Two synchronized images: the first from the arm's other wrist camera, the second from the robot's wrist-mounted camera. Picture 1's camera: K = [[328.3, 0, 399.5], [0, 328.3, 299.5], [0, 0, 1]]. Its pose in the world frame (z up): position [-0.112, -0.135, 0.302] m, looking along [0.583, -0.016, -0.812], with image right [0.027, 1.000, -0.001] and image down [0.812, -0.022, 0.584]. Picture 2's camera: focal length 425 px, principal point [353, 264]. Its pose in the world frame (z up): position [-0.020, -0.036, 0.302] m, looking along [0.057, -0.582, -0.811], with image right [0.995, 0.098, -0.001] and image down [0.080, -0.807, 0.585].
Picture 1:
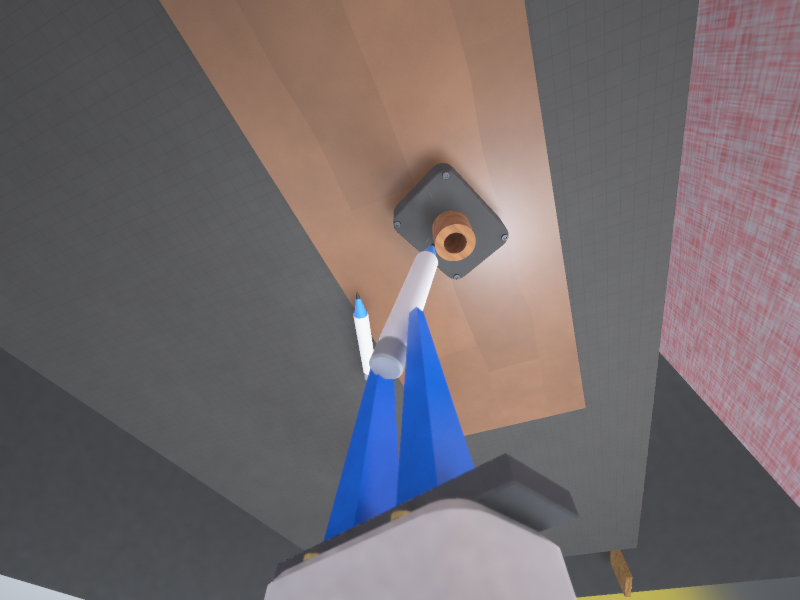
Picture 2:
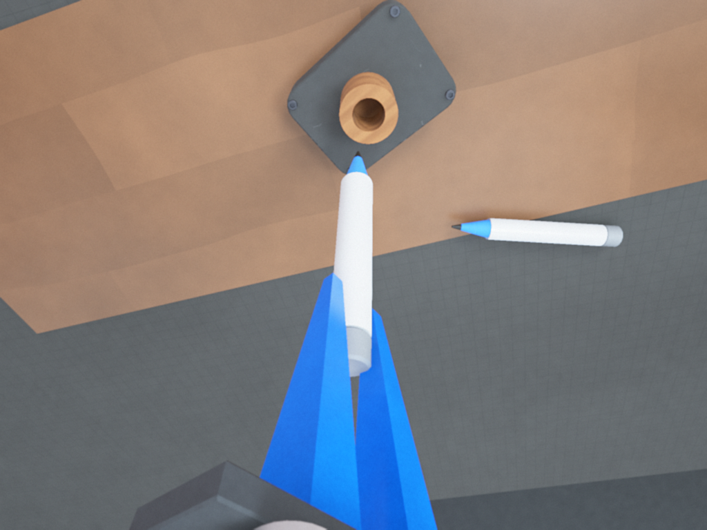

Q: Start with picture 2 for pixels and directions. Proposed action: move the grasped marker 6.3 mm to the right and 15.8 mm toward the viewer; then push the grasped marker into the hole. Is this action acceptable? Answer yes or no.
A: No. Tilt the grasped marker's back end 3 degrees to the right and 14 degrees toward the viewer, pivoting on its leading end. Then make that move, and push it straight in.
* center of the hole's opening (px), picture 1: [455, 243]
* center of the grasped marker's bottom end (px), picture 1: [433, 244]
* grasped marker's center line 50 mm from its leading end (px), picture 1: [418, 281]
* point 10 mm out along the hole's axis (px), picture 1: [457, 249]
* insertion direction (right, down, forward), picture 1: [0.00, -0.58, 0.81]
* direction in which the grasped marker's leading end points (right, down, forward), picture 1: [0.25, -0.56, 0.79]
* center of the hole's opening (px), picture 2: [368, 115]
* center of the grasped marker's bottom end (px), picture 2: [358, 152]
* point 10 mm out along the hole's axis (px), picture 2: [369, 121]
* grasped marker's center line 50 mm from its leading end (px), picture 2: [355, 221]
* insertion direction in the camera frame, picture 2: [0.00, -0.58, 0.81]
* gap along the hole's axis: 7.8 mm
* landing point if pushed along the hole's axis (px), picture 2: [358, 146]
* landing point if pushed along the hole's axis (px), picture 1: [432, 239]

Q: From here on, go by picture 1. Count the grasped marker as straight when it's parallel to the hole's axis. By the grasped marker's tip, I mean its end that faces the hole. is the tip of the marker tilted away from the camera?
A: yes

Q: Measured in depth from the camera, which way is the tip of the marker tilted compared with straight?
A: Away from the camera
